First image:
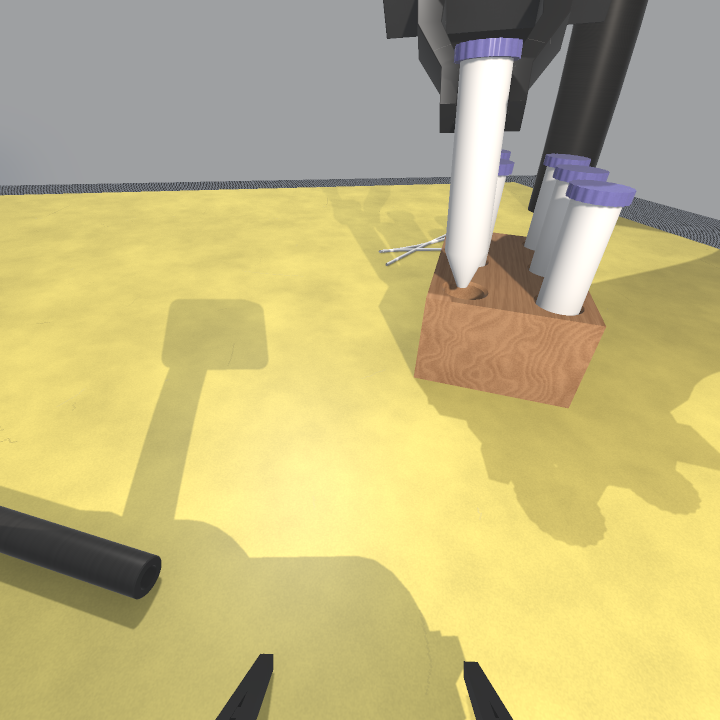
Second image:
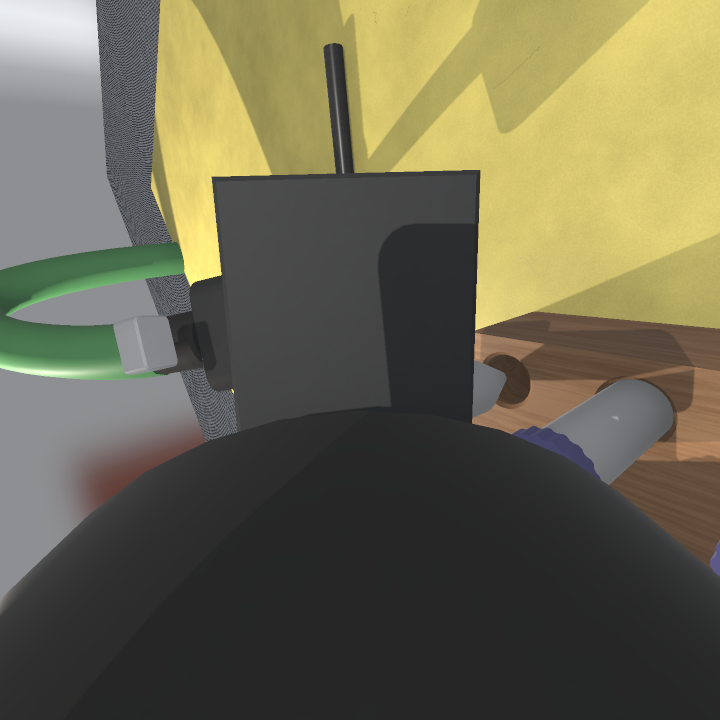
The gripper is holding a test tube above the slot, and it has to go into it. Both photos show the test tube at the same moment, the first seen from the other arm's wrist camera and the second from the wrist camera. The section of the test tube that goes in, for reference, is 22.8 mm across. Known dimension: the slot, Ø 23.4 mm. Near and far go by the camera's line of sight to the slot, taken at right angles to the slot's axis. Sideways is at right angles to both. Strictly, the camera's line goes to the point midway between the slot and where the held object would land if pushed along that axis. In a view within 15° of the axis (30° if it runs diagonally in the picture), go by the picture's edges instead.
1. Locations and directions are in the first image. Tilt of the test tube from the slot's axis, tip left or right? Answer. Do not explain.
Right
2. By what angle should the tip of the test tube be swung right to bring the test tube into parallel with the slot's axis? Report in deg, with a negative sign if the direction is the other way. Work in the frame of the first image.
-5
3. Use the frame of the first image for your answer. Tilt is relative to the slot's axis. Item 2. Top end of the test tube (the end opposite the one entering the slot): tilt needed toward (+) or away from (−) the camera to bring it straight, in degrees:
3°
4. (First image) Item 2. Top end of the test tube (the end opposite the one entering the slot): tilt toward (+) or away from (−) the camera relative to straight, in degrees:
-3°
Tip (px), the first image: (462, 286)
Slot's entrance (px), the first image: (464, 289)
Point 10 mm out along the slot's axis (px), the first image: (468, 273)
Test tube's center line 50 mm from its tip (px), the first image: (472, 192)
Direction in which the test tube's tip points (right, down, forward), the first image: [0.03, 0.86, 0.51]
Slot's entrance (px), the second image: (504, 380)
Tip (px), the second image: (500, 377)
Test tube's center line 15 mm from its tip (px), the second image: (481, 384)
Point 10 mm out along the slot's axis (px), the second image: (490, 386)
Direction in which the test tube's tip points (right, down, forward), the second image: [0.76, -0.17, 0.63]
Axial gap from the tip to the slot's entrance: 2.0 mm
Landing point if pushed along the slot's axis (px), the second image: (503, 376)
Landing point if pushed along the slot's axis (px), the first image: (461, 289)
